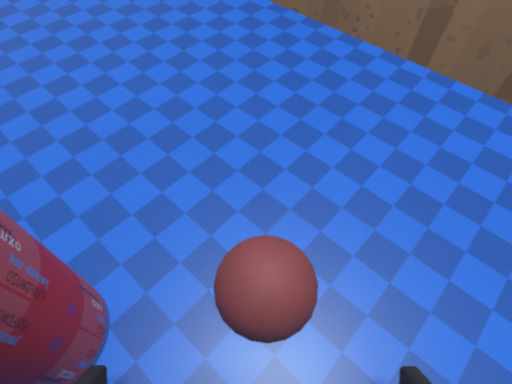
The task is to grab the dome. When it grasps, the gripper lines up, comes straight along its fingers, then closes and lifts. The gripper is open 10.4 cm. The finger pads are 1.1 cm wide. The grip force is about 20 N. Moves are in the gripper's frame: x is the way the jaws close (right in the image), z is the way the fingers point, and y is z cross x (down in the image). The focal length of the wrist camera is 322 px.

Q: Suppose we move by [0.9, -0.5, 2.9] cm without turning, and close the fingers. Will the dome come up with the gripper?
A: No
